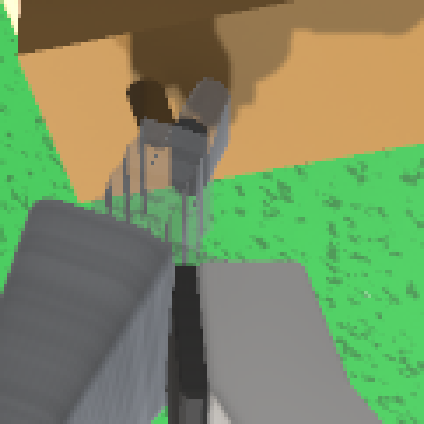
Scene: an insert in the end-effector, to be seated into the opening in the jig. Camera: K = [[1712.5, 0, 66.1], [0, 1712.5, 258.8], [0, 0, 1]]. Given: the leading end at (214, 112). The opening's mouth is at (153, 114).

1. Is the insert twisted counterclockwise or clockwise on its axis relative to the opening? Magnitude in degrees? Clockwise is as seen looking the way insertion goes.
13° clockwise
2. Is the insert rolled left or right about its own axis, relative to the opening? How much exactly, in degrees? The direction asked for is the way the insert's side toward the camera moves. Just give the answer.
13° right
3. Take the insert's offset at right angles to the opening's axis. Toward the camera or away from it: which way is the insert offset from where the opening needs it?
Toward
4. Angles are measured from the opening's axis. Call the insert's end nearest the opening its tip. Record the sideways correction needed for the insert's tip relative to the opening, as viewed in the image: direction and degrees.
Left, 25°
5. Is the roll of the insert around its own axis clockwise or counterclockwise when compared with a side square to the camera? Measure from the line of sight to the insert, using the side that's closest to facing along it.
counterclockwise
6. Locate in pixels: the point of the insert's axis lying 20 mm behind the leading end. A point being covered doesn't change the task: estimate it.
(129, 262)
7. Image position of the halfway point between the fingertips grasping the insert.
(66, 323)
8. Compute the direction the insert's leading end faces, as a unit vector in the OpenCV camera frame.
[0.43, -0.73, 0.54]
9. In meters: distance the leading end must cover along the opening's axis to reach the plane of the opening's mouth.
0.001 m
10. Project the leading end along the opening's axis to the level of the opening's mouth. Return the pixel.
(213, 102)
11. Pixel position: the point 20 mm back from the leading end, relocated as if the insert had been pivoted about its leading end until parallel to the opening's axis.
(222, 274)
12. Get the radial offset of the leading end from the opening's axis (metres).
0.006
